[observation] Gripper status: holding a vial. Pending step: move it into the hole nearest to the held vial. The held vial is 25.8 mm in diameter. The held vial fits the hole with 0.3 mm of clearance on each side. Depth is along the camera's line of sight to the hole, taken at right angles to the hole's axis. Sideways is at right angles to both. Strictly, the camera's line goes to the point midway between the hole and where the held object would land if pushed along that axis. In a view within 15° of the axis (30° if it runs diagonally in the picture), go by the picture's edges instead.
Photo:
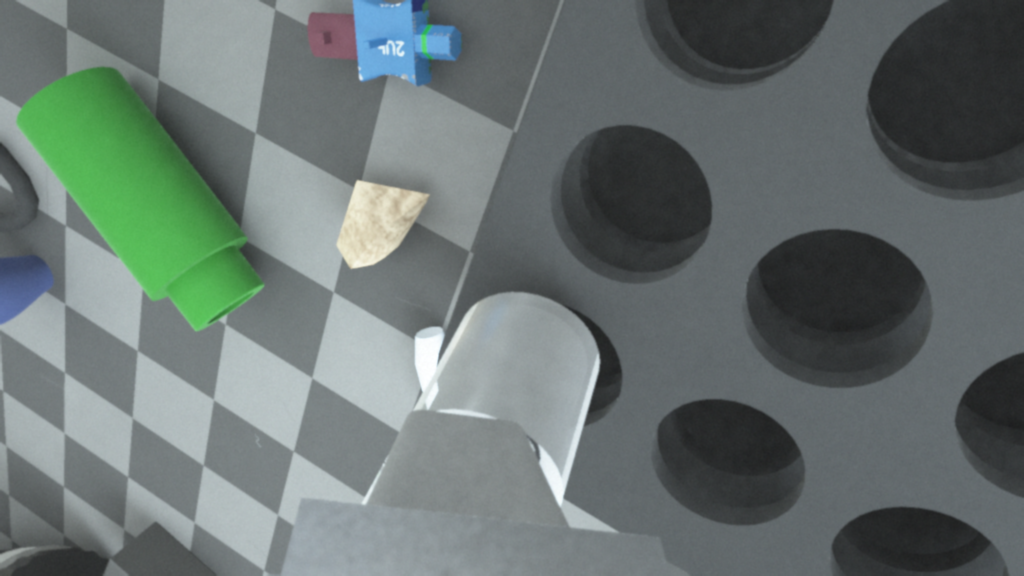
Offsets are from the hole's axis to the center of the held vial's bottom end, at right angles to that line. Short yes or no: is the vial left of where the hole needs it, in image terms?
Yes
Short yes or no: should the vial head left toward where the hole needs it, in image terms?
No
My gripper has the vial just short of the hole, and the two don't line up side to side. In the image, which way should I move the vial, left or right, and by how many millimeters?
Right, 5 mm
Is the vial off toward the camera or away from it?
toward
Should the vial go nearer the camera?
No
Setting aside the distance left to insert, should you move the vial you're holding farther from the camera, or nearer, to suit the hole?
Farther
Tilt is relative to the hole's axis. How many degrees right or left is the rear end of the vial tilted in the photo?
11° right.
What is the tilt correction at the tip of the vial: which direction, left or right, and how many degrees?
Right, 11°
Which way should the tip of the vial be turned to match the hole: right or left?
Right
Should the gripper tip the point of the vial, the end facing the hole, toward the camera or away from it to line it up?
Away from it
